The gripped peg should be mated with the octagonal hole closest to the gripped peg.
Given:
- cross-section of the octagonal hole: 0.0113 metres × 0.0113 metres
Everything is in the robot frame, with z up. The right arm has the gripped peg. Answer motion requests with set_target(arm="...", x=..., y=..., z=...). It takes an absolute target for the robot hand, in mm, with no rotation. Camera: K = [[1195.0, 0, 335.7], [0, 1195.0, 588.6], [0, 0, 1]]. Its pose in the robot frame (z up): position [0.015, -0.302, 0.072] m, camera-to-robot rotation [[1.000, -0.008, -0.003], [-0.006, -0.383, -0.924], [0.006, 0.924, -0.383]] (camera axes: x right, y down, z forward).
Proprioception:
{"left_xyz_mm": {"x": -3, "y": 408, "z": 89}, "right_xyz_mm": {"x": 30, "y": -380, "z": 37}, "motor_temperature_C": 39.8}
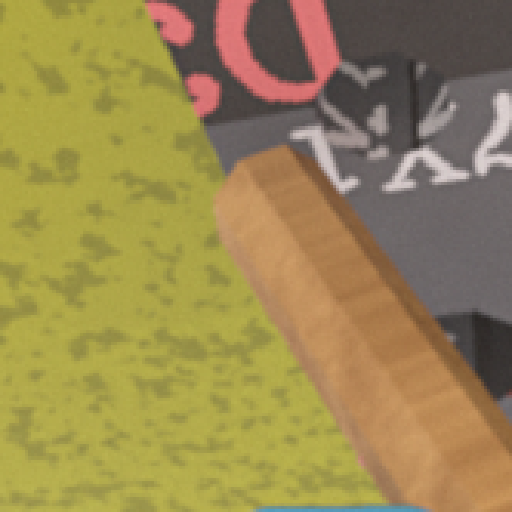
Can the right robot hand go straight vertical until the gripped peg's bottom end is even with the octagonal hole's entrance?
set_target(arm="right", x=30, y=-380, z=31)
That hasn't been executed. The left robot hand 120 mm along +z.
set_target(arm="left", x=-3, y=408, z=209)
